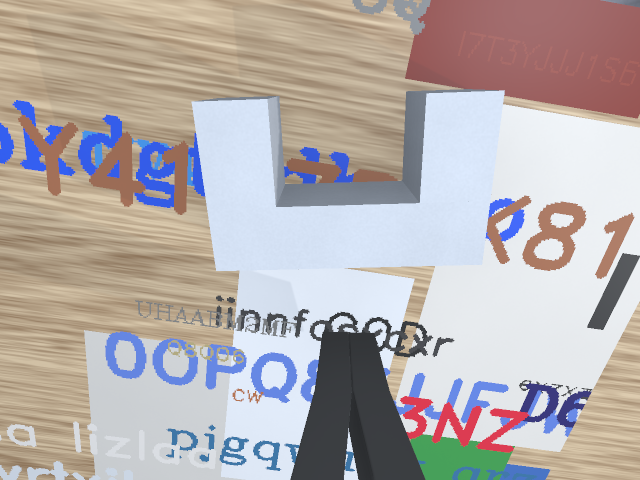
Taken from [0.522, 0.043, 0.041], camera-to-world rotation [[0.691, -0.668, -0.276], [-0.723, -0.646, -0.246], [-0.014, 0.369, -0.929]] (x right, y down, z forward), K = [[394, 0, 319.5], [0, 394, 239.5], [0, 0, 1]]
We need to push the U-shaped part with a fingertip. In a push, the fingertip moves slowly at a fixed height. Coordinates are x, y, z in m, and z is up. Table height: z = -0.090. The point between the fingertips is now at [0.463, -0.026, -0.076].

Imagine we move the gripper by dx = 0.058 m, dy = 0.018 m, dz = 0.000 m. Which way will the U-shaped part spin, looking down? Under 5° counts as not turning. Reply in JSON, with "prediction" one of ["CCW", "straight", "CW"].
{"prediction": "CCW"}

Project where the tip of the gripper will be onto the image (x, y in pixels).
[437, 208]

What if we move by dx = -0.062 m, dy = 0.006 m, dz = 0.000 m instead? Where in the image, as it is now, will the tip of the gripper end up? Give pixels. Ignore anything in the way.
[225, 436]

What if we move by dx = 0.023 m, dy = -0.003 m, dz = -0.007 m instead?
[398, 308]
